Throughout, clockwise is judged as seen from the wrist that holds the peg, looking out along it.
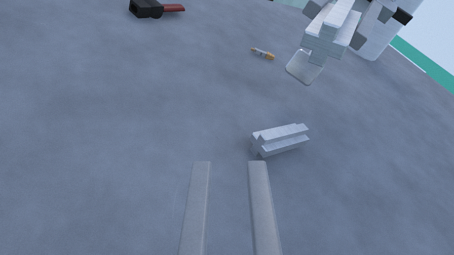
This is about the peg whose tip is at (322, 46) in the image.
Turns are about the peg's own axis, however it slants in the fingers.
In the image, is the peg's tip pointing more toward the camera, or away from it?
Toward
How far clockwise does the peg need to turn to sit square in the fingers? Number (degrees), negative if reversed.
-15
